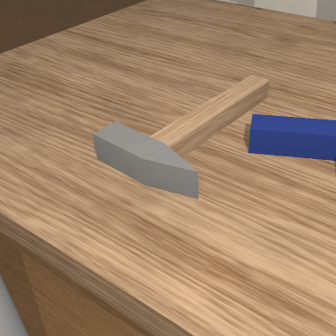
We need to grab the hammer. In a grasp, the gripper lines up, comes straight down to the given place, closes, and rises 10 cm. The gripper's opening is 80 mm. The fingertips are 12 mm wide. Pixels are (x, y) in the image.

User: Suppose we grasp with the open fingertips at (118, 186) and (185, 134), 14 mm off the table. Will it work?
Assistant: No
